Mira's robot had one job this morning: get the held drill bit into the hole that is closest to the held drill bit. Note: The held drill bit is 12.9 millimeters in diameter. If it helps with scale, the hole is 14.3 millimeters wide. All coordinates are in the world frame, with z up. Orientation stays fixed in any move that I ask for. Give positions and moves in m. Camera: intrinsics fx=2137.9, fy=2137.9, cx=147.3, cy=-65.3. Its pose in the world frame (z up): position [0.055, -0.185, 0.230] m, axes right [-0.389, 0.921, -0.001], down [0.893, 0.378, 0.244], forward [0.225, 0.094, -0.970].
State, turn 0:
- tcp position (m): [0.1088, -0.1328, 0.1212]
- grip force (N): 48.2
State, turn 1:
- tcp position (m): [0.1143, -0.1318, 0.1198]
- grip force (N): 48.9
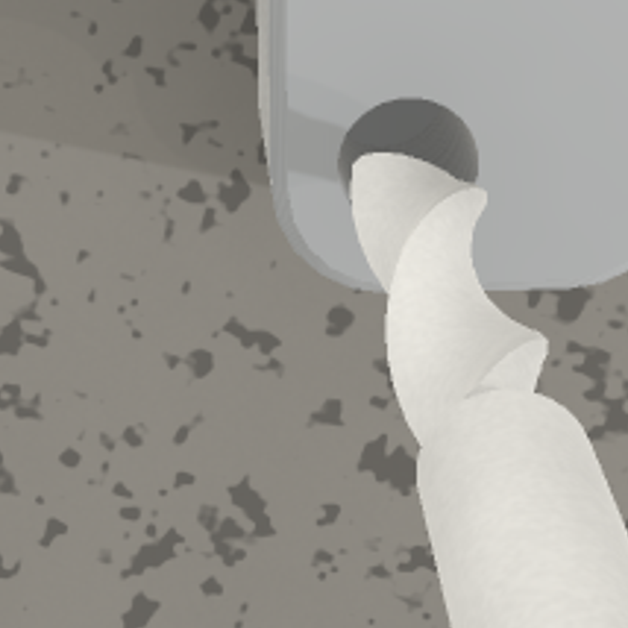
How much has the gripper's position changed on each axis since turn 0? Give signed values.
[0.0055, 0.0010, -0.0014]
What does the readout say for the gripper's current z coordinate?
0.1198
